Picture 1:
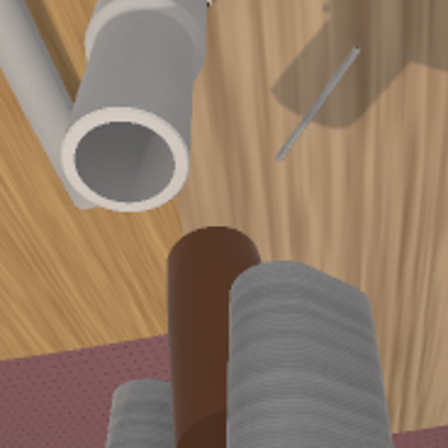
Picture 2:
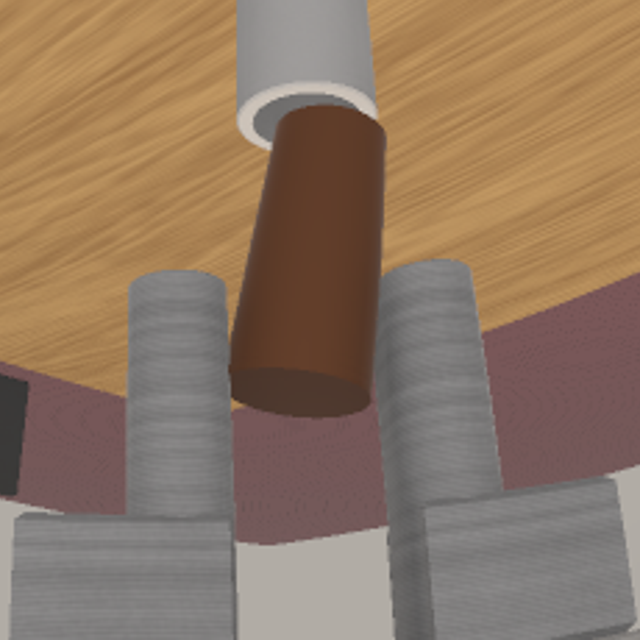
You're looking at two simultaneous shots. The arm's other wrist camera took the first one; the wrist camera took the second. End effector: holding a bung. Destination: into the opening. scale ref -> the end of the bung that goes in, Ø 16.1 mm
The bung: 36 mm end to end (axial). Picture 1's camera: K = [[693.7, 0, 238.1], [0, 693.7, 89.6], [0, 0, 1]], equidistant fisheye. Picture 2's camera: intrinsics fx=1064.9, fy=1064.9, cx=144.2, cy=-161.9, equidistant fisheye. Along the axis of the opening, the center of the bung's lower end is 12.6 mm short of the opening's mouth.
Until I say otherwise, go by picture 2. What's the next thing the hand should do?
Swing the bung's tail end 8° to the right and 3° further from the camera, pivoting on its tip. Move the bung 3.2 mm to the left and 17.1 mm further from the camera. Then slide it straight in.

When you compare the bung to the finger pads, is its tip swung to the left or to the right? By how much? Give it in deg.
right, 12°
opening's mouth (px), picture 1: [124, 163]
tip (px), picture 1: [213, 264]
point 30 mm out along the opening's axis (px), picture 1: [102, 303]
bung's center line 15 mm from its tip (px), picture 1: [225, 330]
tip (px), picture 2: [330, 136]
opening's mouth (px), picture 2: [307, 122]
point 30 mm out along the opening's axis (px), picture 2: [312, 308]
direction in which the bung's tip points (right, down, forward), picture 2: [0.20, -0.66, 0.73]
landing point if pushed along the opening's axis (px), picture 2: [326, 56]
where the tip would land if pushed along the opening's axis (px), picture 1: [212, 211]
